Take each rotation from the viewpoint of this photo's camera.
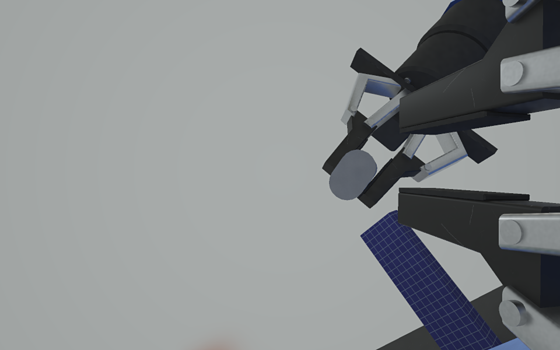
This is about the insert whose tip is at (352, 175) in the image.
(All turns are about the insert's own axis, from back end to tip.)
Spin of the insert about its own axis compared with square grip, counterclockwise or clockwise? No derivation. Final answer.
Counterclockwise
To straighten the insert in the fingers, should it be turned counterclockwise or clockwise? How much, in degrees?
5° clockwise
